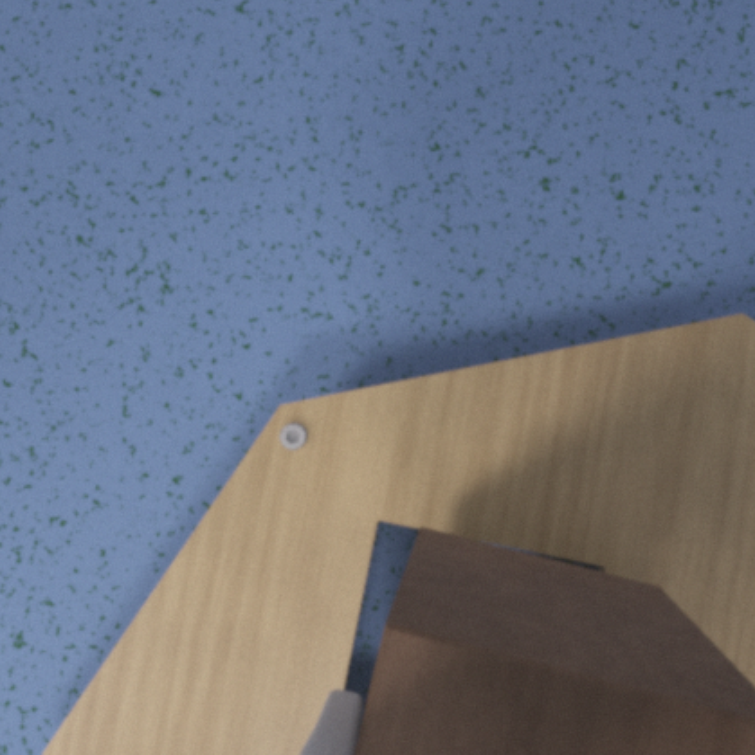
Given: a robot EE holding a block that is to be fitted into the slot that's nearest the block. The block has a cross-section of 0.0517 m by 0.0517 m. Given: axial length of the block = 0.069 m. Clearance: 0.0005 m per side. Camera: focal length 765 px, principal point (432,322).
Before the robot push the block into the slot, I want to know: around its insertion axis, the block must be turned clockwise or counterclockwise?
Counterclockwise
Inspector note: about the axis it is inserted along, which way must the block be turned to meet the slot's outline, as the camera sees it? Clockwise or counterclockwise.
counterclockwise
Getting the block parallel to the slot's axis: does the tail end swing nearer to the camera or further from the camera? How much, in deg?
Further, 1°
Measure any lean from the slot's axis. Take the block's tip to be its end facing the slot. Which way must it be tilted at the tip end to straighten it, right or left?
left
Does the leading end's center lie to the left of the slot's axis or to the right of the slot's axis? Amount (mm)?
Right, 8.3 mm
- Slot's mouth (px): (469,661)
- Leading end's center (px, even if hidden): (511,677)
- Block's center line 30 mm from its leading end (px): (520,742)
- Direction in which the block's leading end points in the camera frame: [0.05, 0.09, 0.99]
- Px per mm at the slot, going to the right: 4.5
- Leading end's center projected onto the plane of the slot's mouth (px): (507,660)
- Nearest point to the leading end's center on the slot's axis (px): (471,677)
